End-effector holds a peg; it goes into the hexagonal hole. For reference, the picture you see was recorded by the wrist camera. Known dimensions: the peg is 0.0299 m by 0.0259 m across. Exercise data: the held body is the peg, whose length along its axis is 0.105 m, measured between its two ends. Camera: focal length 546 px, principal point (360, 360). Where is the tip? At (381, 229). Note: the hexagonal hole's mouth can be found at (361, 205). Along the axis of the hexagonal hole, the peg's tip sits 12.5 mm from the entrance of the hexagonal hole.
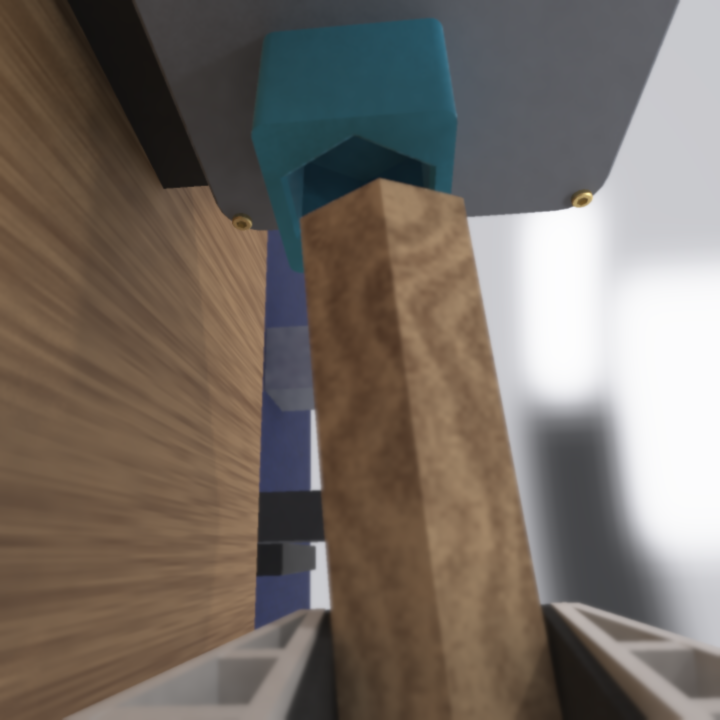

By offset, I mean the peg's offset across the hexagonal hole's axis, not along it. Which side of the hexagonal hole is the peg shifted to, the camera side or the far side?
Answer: The camera side, 6.5 mm.

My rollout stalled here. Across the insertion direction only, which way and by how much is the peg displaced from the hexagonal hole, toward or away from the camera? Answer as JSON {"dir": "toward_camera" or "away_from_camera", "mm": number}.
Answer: {"dir": "toward_camera", "mm": 6.5}

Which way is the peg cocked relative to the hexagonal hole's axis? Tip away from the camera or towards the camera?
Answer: Towards

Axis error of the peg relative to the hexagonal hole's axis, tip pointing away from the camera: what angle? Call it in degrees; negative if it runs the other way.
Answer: -11

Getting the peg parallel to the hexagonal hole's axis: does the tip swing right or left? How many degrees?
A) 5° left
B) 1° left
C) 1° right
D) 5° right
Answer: D

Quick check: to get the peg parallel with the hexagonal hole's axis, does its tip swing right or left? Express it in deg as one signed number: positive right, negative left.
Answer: 5
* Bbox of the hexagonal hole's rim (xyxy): [288, 143, 430, 254]
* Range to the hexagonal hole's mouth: 11.0 cm
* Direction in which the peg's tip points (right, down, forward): [-0.10, -0.94, 0.31]
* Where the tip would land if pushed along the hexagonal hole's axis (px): (379, 177)
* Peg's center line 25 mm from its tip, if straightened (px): (387, 356)
